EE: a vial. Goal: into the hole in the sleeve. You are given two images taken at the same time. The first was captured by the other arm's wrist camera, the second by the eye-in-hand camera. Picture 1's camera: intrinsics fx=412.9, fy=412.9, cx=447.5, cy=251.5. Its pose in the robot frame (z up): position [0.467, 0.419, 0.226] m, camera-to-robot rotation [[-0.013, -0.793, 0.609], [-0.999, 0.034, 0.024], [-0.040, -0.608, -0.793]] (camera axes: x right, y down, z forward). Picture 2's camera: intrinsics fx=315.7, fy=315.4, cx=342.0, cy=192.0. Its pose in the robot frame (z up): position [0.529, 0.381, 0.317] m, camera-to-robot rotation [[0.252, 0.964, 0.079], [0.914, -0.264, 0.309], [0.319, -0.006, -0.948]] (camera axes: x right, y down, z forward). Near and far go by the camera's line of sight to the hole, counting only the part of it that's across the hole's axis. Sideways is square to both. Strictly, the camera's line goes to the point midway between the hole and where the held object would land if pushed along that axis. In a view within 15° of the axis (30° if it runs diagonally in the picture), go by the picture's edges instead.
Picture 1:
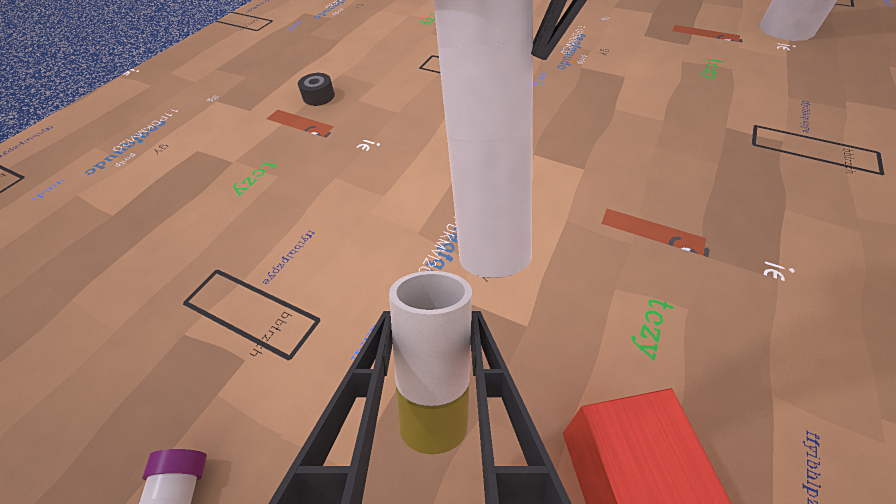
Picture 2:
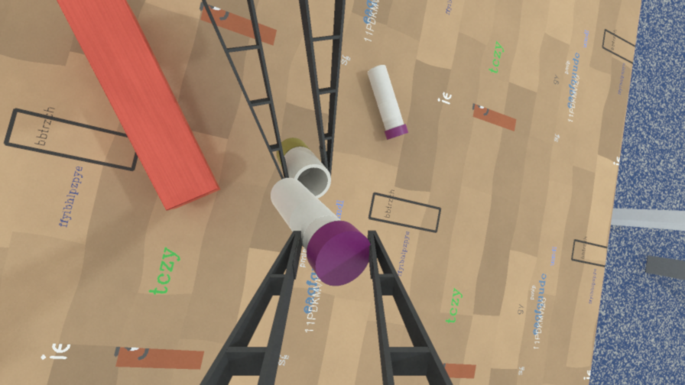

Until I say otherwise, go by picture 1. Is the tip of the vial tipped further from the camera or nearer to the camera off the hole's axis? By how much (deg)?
Further, 5°
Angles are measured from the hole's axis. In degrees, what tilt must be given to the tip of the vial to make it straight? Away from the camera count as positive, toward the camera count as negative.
-5°
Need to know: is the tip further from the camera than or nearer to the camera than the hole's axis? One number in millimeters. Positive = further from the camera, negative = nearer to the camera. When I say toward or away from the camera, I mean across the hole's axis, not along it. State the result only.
-3
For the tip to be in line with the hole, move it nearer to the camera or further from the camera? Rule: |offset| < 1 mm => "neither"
Further
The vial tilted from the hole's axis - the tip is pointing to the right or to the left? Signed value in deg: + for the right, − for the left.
+6
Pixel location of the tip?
(495,259)
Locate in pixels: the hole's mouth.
(430,290)
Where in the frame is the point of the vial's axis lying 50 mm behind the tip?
(486,69)
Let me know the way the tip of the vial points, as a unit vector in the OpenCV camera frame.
[0.10, 0.86, 0.51]
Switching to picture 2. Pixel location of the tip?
(287,193)
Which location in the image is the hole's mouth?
(312,182)
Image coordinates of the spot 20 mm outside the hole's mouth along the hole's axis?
(322,196)
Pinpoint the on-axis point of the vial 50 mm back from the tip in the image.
(319,231)
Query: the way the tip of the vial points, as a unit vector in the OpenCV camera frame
[-0.44, -0.34, 0.83]
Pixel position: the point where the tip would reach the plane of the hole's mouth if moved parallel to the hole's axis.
(282,185)
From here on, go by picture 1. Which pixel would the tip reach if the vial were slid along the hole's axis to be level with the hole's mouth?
(493,296)
